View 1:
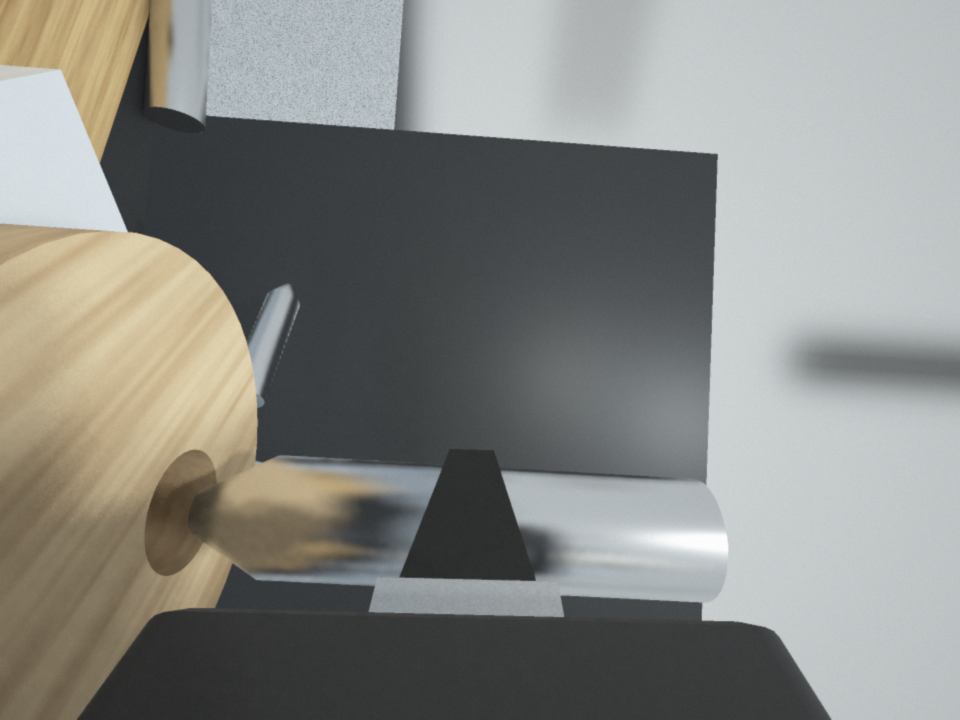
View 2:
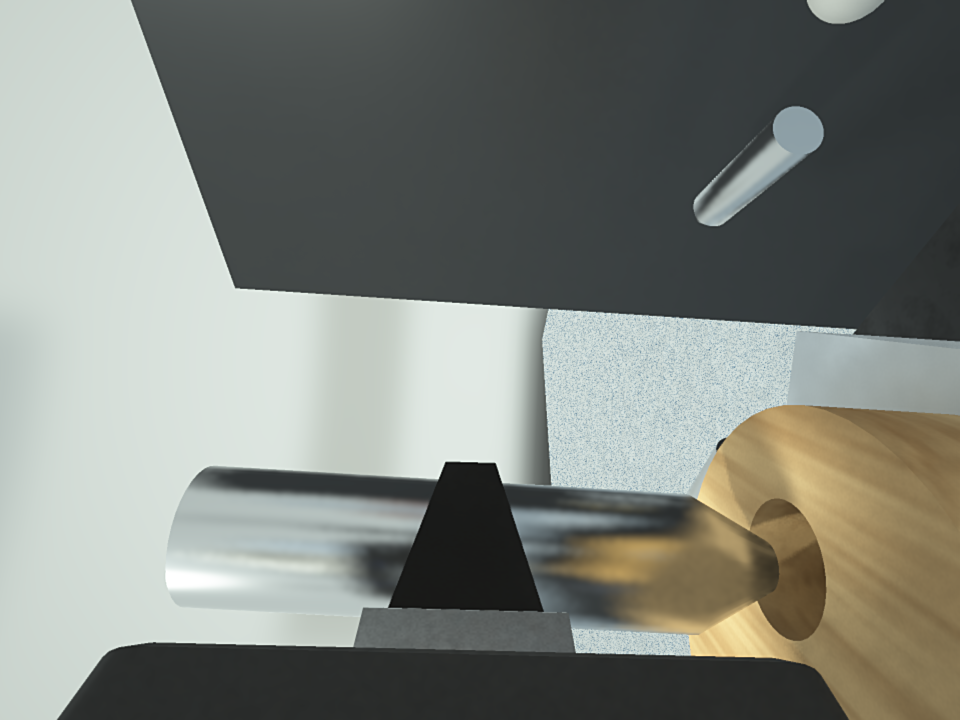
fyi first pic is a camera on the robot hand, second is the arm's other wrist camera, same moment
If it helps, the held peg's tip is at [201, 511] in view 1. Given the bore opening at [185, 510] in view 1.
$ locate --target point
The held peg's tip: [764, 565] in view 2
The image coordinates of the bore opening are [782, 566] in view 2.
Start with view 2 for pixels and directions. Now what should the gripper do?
It's lined up and straight, so slide it straight in.
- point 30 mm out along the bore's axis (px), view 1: [298, 516]
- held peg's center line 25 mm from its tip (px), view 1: [295, 516]
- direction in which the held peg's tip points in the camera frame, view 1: [-1.00, -0.06, -0.03]
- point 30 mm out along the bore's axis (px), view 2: [659, 559]
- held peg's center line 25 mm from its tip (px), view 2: [662, 560]
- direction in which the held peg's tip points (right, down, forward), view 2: [1.00, 0.06, 0.02]
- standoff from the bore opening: 4.3 mm
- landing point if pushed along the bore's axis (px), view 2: [782, 566]
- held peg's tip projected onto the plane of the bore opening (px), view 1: [185, 510]
